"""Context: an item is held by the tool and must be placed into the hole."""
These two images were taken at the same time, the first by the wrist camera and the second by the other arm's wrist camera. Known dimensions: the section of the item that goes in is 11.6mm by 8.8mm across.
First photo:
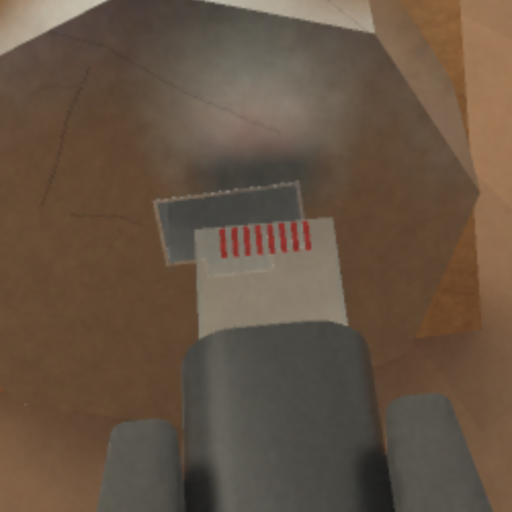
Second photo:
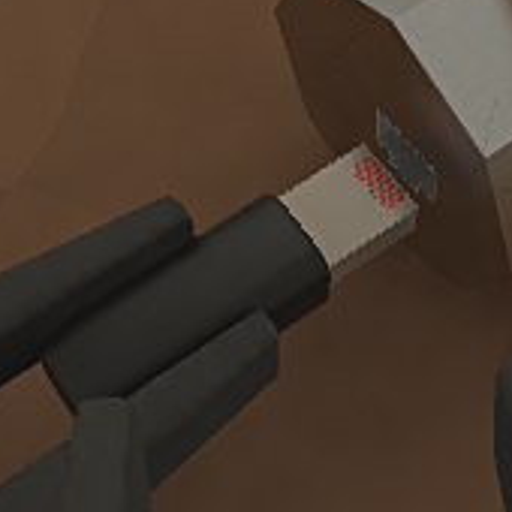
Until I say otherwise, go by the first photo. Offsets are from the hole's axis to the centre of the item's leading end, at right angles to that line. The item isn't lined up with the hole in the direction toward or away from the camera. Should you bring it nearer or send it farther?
Farther
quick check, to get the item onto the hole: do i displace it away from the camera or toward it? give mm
away from the camera, 1.1 mm
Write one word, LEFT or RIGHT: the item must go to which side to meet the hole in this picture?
LEFT
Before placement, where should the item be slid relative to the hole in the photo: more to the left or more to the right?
It should be slid more to the left.
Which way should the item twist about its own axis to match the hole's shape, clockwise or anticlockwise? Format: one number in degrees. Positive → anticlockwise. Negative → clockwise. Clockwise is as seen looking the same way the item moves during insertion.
3
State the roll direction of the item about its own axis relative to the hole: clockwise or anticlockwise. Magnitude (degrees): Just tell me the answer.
3 deg clockwise
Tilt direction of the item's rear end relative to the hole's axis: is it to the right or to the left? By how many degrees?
0 deg
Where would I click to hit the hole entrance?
(231, 224)
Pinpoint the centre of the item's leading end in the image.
(266, 250)
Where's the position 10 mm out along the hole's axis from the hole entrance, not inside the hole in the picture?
(237, 305)
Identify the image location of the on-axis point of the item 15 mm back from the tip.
(278, 382)
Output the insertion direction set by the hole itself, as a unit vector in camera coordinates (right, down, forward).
[-0.05, -0.58, 0.82]
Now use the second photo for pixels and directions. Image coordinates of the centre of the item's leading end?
(390, 185)
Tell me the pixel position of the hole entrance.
(405, 155)
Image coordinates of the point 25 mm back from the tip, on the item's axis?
(235, 287)
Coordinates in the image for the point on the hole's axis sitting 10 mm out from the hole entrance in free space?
(346, 194)
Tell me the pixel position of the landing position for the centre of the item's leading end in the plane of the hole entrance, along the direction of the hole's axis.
(419, 166)
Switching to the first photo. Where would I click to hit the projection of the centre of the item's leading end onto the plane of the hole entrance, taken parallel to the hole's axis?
(262, 212)
